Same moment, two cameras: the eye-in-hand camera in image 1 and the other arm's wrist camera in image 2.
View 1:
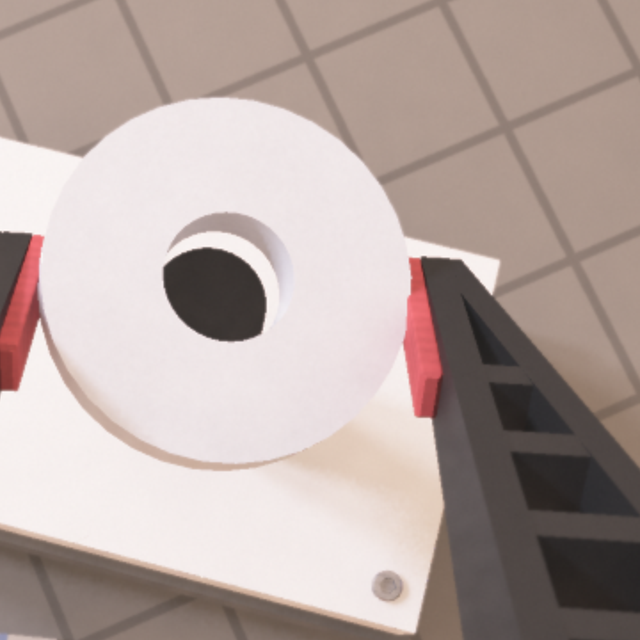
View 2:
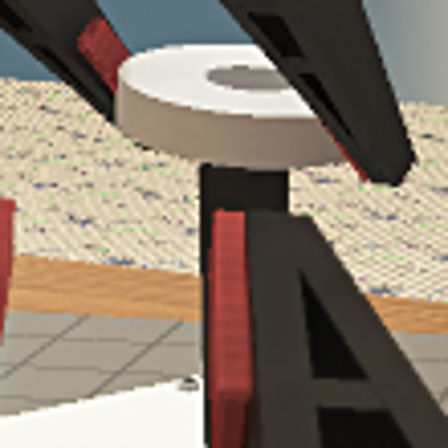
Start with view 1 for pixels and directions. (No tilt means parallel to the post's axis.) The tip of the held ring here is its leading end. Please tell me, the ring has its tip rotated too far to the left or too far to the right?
Too far to the left.

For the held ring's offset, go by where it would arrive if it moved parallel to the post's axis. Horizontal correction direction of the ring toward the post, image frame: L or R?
L

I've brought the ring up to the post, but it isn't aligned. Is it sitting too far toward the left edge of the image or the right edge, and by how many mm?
The right edge, 1.0 mm
